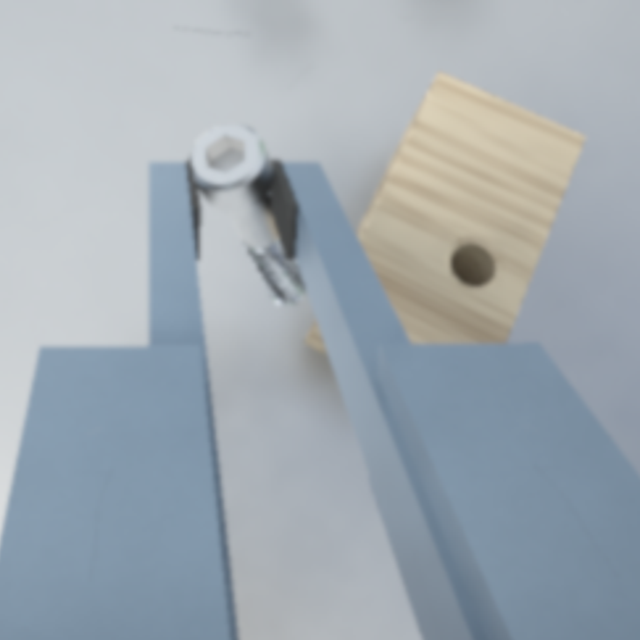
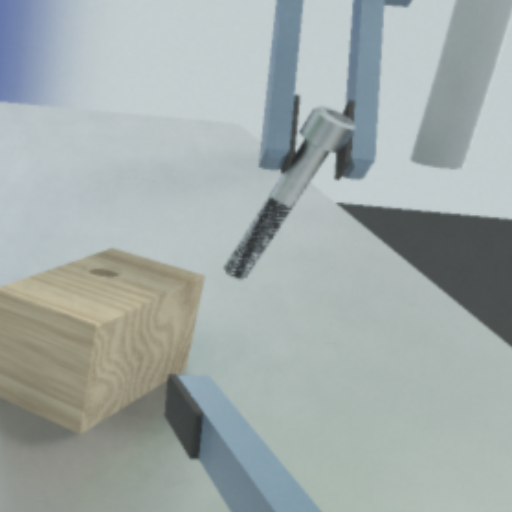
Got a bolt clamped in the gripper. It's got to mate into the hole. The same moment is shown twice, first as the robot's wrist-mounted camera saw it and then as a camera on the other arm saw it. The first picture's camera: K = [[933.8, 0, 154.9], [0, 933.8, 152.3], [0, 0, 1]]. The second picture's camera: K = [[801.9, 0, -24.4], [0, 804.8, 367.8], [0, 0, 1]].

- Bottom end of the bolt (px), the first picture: (288, 288)
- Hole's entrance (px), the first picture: (475, 263)
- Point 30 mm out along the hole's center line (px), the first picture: (528, 211)
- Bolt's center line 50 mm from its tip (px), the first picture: (229, 161)
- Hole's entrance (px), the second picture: (103, 270)
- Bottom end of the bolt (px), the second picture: (234, 273)
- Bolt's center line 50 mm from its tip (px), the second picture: (331, 123)
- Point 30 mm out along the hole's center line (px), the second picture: (118, 172)
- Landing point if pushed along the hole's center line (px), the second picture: (232, 281)
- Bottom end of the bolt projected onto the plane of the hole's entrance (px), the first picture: (286, 292)
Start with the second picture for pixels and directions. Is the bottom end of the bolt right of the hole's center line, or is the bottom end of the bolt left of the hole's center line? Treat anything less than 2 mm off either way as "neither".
Right
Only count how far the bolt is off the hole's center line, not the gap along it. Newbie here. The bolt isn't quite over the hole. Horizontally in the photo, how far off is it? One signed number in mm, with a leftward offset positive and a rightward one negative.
-38.8 mm
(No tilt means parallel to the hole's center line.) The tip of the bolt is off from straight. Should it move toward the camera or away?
toward
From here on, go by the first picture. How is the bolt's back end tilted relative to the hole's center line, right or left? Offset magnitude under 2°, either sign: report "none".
Left
